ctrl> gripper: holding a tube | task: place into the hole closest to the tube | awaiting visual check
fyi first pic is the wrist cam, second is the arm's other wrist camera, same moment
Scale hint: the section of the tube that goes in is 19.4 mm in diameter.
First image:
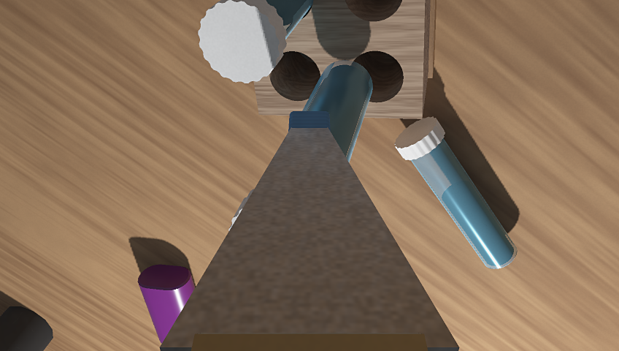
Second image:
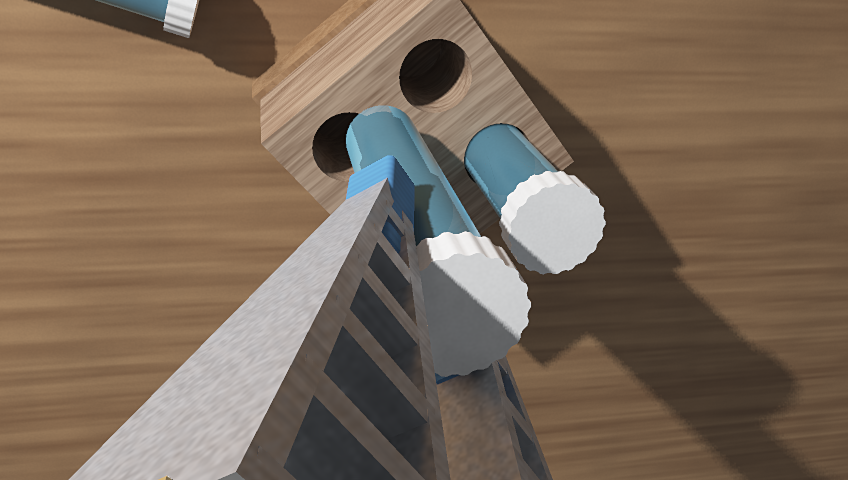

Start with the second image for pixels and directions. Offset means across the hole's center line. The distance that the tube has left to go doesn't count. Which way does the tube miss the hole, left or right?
right
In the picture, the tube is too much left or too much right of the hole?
Too much right
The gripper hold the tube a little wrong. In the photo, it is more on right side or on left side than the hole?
Right side
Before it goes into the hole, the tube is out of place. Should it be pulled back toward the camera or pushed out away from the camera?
Pushed out
